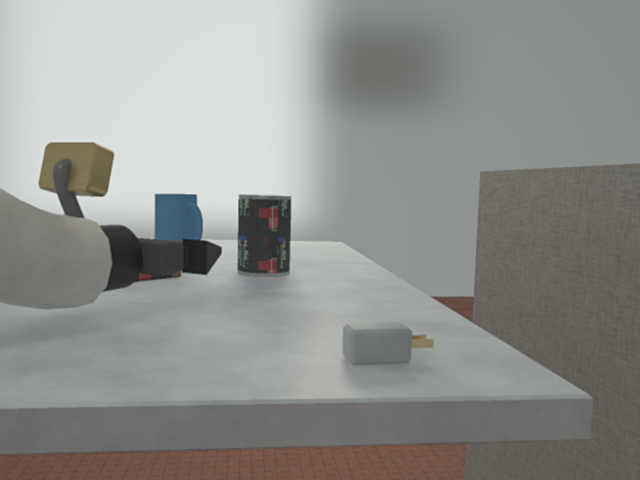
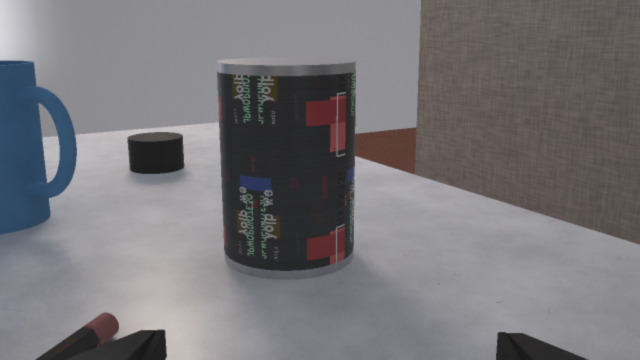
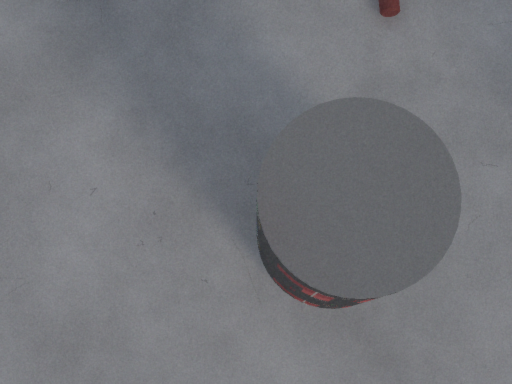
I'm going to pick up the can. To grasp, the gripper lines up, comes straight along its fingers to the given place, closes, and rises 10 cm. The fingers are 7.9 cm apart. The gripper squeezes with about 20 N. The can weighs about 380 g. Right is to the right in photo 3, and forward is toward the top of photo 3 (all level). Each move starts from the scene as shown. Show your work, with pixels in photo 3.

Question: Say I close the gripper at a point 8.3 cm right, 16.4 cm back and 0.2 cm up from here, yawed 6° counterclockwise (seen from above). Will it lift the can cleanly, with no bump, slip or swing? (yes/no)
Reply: Open fingertips: [237, 212] and [400, 134]
Their height above the table: 5.7 cm
Way in: clear.
The fingers overlap it by 1.5 cm from their tips.
They meet a corner or a slope.
That's too steep for friction to hold.
Answer: no

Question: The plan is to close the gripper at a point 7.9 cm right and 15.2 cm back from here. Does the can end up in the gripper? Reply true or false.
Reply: Open fingertips: [225, 176] and [393, 116]
Their height above the table: 5.5 cm
Way in: clear.
The fingers overlap it by 0.2 cm from their tips.
They only catch its edge, so the first finger pushes it aside.
Answer: false
